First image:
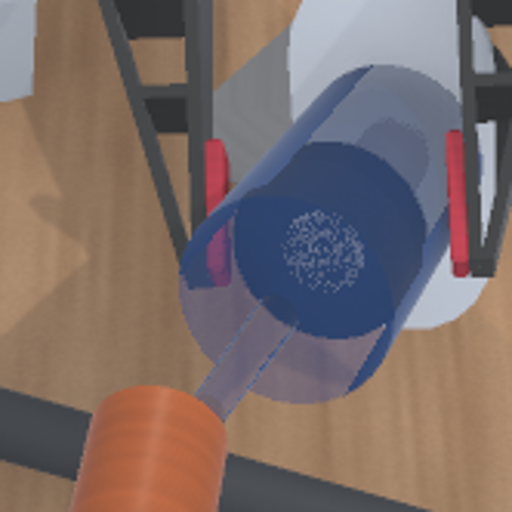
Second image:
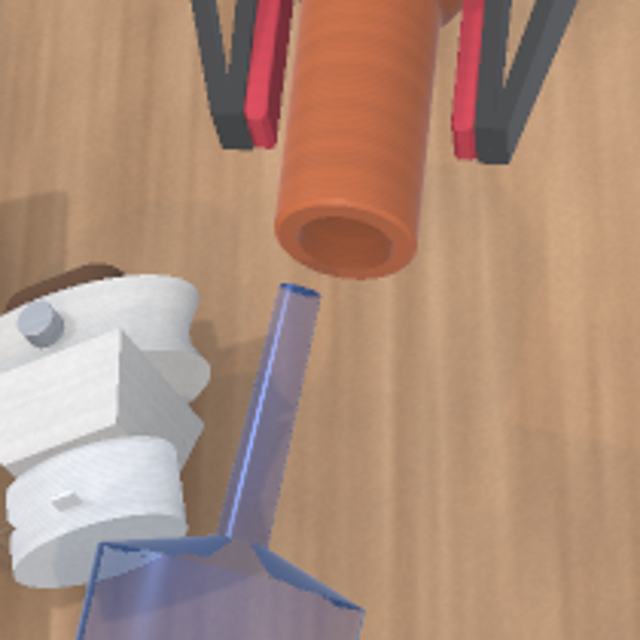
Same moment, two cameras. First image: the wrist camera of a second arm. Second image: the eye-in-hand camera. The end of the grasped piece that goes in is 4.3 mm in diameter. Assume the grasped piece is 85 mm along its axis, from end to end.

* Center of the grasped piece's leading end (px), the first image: (206, 411)
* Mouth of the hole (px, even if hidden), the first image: (160, 433)
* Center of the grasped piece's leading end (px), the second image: (300, 290)
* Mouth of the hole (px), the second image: (345, 243)
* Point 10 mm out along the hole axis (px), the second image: (332, 355)
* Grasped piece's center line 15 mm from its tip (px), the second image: (258, 469)
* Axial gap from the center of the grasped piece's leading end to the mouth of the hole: 4 mm
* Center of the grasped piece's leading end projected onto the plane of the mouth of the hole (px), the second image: (305, 248)
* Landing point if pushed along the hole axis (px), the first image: (201, 441)

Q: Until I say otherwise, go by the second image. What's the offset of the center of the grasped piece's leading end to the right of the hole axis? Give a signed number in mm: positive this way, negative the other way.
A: -3

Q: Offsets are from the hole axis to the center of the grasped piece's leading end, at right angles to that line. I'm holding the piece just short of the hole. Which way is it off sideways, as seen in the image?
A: Left.

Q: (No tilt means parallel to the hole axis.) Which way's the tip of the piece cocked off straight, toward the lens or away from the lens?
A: Toward

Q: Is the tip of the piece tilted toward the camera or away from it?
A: toward

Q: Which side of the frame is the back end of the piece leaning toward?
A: Left

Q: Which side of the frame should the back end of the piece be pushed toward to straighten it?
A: Right

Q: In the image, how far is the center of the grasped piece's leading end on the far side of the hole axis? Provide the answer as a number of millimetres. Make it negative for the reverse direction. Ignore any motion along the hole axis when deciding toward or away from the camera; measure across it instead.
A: 2

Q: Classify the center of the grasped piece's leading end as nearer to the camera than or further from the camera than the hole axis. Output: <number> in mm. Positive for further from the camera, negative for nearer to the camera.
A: 2

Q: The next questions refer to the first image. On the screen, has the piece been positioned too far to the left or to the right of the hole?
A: It has been positioned too far to the right.

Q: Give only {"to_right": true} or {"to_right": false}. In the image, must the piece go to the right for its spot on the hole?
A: {"to_right": false}
